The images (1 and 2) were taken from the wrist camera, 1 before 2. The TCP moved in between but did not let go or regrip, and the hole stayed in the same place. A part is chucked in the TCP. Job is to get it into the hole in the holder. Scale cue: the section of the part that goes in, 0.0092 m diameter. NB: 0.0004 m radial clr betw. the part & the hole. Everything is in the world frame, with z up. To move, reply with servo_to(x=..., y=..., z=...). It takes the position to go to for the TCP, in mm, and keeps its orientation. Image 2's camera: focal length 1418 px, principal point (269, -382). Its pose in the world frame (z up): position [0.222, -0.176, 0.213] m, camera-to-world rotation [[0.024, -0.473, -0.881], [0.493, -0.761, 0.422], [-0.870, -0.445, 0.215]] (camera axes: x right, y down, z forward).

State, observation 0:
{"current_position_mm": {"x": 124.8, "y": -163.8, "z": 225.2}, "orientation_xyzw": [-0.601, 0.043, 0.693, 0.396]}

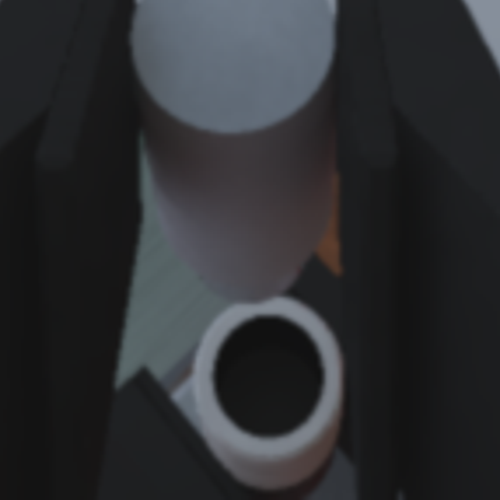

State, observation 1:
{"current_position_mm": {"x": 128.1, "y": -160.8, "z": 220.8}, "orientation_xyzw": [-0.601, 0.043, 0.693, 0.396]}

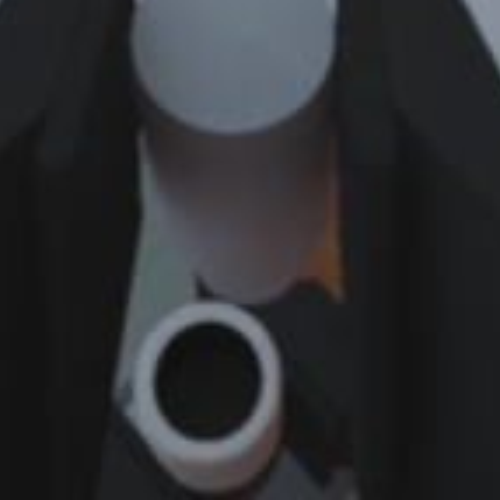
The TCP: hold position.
servo_to(x=128.1, y=-160.8, z=220.8)
